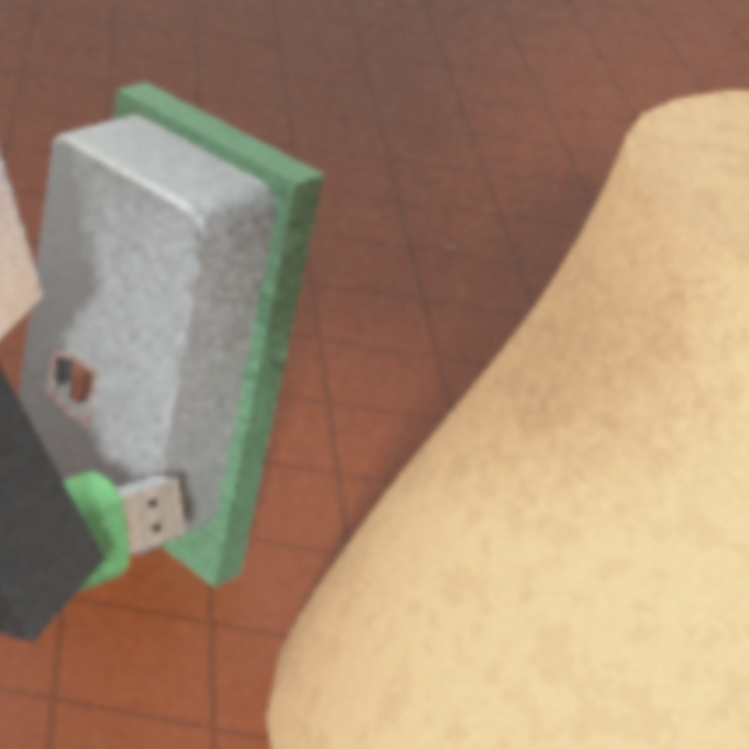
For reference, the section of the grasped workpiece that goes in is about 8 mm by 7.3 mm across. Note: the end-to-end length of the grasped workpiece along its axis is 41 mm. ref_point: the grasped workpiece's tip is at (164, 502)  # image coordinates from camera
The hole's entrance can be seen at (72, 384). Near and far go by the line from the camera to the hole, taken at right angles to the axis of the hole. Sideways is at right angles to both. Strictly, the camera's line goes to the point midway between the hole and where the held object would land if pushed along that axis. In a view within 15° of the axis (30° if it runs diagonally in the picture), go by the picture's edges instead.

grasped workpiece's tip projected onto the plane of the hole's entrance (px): (179, 496)
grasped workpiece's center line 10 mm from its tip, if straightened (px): (114, 525)
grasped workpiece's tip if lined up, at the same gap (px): (57, 390)
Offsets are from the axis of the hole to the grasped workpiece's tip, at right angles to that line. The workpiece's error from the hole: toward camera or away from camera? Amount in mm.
Toward camera, 13 mm.
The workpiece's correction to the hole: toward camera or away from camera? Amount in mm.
Away from camera, 13 mm.
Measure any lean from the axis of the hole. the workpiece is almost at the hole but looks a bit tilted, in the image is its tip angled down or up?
its tip is angled down.
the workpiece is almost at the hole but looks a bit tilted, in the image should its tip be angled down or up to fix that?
its tip should be angled up.
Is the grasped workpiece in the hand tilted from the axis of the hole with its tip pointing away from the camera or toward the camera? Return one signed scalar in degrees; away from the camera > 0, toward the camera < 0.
2.4
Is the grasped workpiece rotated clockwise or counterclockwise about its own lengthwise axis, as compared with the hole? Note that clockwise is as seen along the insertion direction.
counterclockwise
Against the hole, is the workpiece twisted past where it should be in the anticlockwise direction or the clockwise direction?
anticlockwise
